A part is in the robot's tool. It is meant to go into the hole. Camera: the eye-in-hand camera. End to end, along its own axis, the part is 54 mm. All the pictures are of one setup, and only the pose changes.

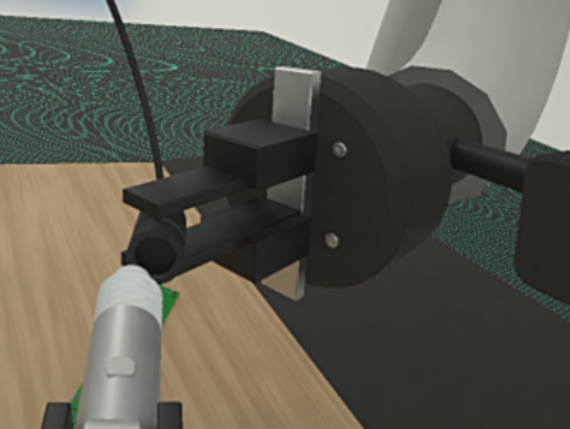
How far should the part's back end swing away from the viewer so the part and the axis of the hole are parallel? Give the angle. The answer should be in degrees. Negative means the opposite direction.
-9
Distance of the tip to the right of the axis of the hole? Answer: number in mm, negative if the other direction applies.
-4.4
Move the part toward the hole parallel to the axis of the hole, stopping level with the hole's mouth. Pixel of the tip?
[133, 274]

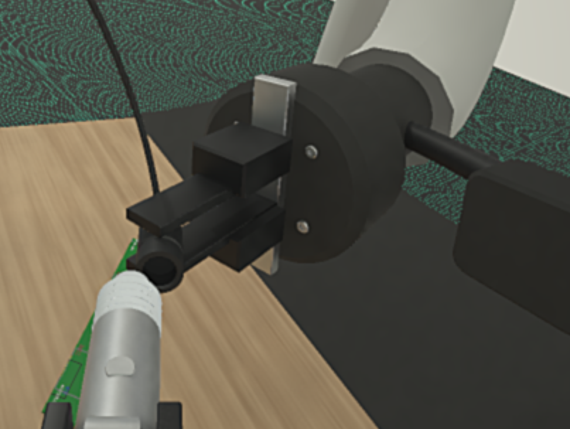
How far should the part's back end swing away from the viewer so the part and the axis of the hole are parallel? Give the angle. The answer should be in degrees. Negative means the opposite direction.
0
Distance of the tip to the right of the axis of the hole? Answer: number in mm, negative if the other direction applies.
-7.8
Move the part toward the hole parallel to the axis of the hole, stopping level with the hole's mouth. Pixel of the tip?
[136, 236]

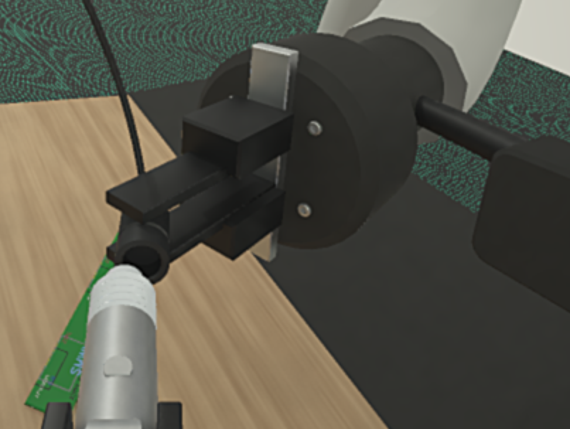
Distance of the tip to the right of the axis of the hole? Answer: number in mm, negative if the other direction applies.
-4.2
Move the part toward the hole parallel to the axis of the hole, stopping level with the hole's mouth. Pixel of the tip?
[126, 263]

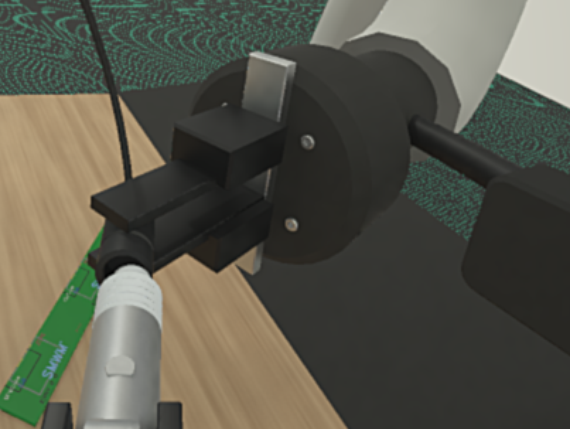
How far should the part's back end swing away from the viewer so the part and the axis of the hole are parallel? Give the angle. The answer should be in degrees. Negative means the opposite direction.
0
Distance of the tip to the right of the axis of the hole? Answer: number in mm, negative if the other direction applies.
2.2
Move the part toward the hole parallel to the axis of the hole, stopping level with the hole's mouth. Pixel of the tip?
[132, 276]

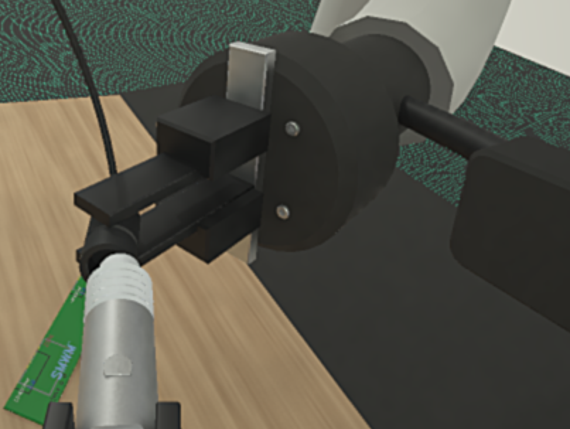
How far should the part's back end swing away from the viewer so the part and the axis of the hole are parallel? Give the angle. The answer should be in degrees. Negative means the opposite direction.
-5
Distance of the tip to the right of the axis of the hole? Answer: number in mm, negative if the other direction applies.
3.2
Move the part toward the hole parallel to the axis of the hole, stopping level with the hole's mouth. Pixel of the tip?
[120, 259]
